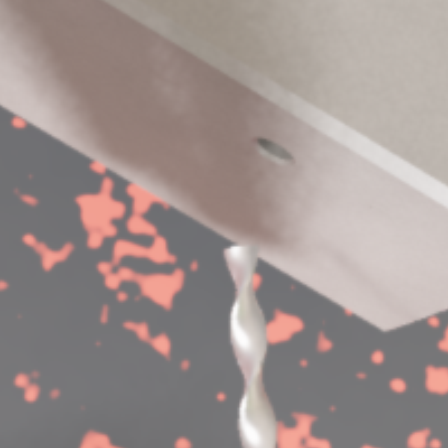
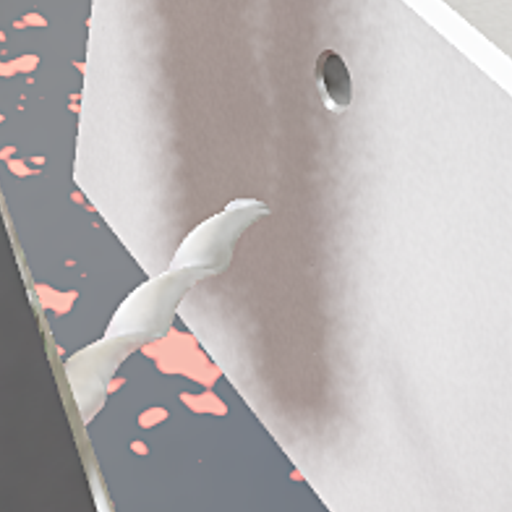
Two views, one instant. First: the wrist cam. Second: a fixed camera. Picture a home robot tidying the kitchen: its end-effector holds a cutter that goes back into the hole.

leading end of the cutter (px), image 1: [241, 248]
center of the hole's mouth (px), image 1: [273, 152]
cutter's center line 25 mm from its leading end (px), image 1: [257, 420]
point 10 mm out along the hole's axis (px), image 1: [239, 211]
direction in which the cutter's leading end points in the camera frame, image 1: [-0.10, -0.95, 0.30]
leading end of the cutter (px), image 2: [248, 209]
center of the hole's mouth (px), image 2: [333, 81]
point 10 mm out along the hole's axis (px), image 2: [254, 99]
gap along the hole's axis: 11 mm
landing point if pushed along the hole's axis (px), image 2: [335, 187]
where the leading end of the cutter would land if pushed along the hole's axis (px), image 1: [276, 185]
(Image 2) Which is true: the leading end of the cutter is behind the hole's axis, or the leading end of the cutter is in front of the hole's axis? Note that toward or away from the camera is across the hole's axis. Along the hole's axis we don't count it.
behind
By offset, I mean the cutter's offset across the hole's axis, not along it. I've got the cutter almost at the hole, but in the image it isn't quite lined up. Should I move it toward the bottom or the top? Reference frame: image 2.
top
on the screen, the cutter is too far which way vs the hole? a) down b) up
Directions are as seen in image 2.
a
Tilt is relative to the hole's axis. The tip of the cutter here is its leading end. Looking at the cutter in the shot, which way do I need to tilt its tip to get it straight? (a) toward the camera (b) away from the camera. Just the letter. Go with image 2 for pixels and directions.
a
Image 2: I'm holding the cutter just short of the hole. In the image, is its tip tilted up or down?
Up
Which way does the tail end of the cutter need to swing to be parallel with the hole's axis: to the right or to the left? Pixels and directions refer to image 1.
left
